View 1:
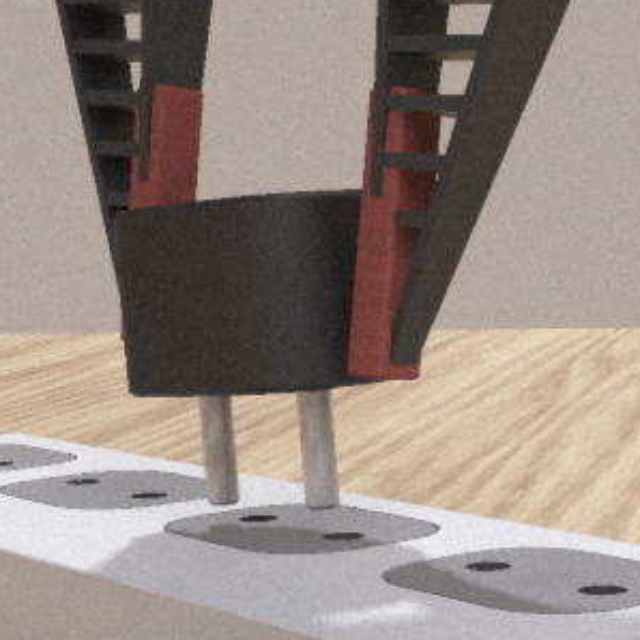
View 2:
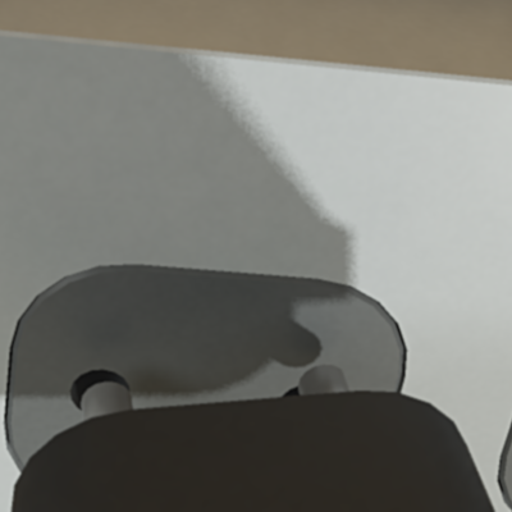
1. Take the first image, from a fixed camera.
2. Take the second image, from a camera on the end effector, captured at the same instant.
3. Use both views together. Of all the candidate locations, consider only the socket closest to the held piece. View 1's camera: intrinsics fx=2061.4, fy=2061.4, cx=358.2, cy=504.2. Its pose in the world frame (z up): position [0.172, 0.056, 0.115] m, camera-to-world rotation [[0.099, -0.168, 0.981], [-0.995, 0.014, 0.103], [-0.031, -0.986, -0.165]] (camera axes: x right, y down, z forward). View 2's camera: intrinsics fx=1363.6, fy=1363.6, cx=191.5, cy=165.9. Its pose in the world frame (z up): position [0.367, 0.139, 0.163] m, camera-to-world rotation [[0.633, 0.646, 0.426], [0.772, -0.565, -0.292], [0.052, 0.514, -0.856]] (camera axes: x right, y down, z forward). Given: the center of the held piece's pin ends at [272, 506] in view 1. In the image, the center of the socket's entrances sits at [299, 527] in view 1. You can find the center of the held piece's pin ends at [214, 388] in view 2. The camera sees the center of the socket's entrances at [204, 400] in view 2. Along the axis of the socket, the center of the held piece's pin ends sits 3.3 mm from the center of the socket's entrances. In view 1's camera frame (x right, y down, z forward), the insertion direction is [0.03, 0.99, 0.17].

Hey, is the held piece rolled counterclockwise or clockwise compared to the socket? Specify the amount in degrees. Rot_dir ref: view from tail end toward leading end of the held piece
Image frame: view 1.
7.7 degrees counterclockwise
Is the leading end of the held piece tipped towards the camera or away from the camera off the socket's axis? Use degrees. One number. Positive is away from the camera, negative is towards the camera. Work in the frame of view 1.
-3.3
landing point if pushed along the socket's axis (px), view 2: [212, 364]
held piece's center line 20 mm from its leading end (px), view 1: [259, 351]
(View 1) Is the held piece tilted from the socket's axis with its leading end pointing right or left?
right
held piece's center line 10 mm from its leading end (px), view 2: [231, 469]
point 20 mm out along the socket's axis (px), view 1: [294, 374]
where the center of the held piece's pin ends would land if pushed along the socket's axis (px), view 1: [273, 531]
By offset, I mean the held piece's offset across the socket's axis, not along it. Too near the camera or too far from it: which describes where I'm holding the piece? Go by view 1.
Too near the camera.
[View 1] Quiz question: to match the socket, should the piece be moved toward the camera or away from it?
Away from it
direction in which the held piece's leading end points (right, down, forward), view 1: [0.08, 0.99, 0.11]
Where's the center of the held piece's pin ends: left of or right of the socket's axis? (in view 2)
right
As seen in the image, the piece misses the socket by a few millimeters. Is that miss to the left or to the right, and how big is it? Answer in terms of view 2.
To the right, 1.0 mm
